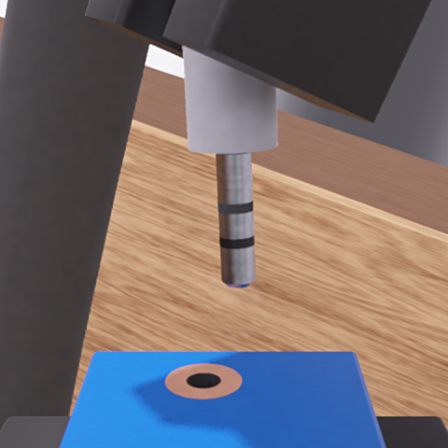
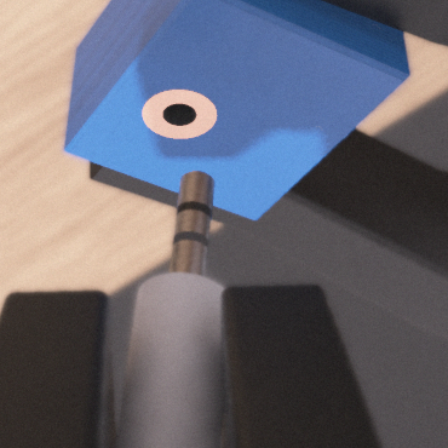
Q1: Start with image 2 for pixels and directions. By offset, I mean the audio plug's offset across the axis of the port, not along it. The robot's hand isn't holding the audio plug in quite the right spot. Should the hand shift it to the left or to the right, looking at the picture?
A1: It should shift it to the left.

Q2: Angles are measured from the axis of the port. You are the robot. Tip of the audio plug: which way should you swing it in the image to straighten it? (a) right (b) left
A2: b

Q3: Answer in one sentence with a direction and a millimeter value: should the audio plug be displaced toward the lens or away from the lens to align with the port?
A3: It should be displaced 3.1 mm away from the lens.

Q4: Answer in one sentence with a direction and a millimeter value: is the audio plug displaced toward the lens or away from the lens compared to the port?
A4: It is displaced 3.1 mm toward the lens.
